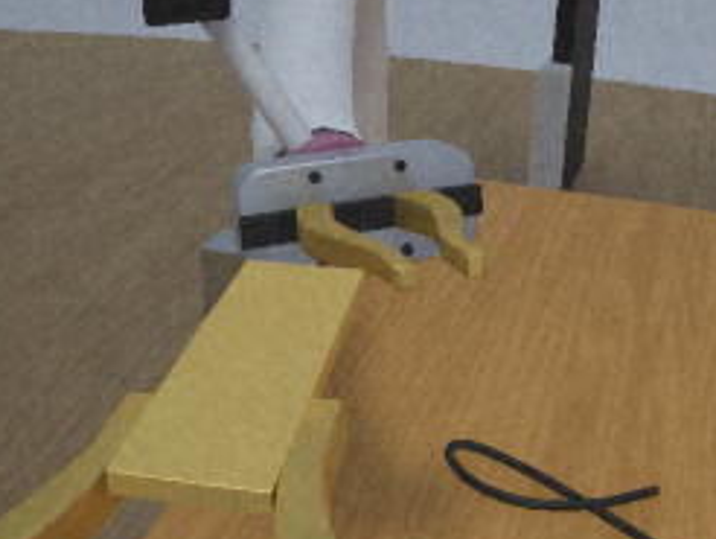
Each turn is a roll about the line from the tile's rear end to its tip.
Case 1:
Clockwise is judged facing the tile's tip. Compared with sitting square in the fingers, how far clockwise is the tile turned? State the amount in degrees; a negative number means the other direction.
-5
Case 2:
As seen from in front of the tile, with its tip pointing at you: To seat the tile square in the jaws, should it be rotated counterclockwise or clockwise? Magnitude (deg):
Clockwise, 5°
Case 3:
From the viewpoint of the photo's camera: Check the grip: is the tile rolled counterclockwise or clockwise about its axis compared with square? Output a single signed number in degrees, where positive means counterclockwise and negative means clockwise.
-5
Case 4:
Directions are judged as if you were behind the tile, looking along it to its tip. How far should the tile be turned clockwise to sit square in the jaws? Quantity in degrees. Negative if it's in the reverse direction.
-5
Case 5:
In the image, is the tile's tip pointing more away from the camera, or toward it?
Away
